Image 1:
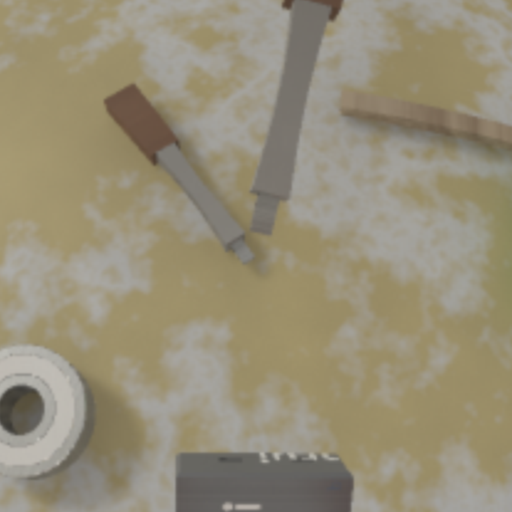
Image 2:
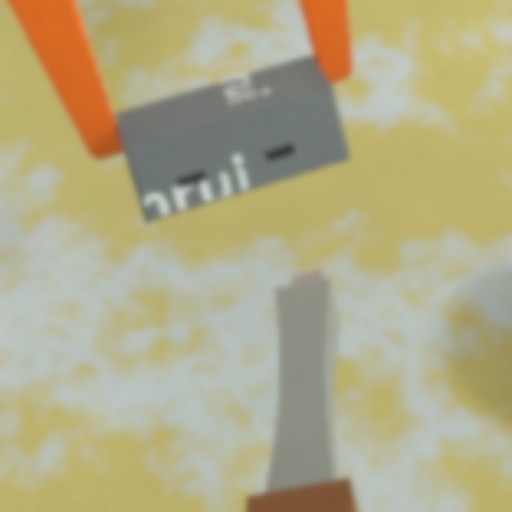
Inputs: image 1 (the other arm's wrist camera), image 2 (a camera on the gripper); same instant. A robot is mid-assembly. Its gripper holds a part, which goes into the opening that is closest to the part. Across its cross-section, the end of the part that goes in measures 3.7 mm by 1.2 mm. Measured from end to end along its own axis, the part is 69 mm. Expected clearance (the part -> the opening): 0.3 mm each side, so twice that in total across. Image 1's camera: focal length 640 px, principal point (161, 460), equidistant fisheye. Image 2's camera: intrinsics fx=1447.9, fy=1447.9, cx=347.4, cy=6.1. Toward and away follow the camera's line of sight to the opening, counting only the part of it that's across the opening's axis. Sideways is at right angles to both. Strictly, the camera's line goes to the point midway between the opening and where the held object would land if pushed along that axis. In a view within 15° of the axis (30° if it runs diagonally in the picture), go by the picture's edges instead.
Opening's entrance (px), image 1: (230, 459)
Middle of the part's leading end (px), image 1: (260, 233)
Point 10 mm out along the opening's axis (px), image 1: (232, 406)
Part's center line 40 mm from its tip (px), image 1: (308, 20)
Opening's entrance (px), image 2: (280, 152)
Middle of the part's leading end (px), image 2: (307, 276)
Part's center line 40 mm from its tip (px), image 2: (306, 497)
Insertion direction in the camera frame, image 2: [-0.23, -0.26, 0.94]
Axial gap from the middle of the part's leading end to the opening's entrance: 40.3 mm
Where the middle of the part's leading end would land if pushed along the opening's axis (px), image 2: (251, 154)
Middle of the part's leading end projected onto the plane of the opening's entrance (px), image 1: (253, 461)

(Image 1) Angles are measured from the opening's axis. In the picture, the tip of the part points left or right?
left

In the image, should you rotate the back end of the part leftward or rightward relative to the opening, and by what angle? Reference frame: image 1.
Leftward, 12°

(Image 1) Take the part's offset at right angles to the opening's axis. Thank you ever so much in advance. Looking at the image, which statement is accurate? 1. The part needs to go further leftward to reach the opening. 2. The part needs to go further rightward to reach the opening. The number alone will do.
1

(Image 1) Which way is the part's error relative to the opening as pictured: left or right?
Right

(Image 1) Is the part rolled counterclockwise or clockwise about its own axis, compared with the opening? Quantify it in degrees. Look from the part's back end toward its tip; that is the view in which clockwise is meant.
Hard to tell from this view: probably between 20° clockwise and 12° counterclockwise. A closer look or another angle would help.

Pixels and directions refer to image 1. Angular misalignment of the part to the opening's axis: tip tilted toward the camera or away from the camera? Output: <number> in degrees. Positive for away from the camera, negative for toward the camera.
-3

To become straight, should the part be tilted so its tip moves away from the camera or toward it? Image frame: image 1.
It should be tilted so its tip moves away from the camera.

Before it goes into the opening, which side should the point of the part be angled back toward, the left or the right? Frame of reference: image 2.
It should be angled back toward the left.

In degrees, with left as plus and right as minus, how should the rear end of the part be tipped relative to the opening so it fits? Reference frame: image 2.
-12°
